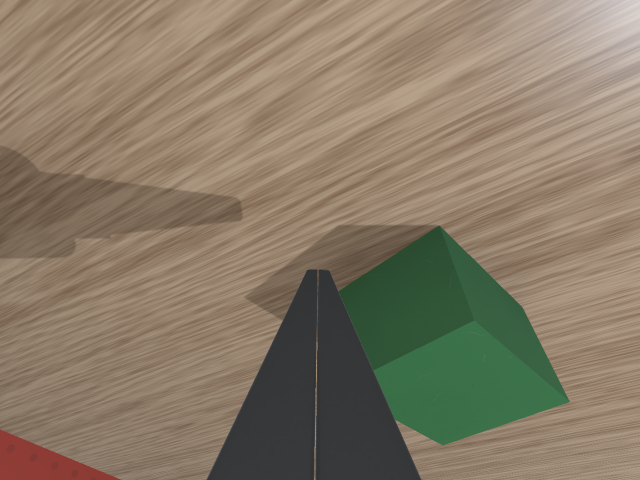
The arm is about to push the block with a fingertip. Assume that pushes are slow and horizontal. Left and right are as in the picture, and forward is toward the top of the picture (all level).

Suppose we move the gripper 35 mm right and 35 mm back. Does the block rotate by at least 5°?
No.

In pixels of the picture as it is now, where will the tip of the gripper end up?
[427, 354]

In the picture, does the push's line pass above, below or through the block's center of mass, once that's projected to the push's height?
Through it
